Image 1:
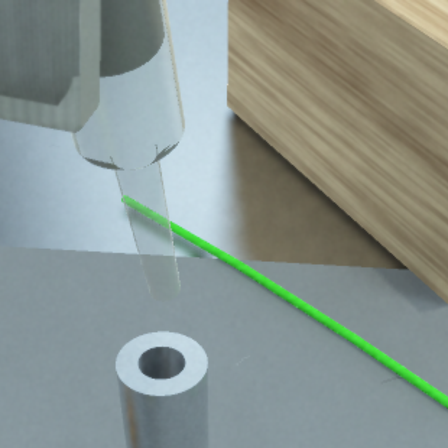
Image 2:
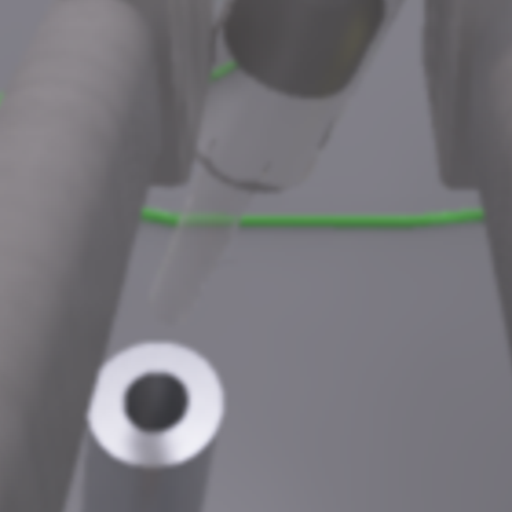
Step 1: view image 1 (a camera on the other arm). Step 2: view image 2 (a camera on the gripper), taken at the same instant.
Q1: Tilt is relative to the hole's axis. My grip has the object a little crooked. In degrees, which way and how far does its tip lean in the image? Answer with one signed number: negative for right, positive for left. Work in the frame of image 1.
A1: -6°

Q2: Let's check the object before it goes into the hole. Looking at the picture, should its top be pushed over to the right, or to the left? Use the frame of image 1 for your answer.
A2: Right

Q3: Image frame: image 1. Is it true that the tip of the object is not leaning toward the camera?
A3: Yes

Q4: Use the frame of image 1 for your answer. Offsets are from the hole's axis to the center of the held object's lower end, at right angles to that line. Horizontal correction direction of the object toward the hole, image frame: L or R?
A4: L
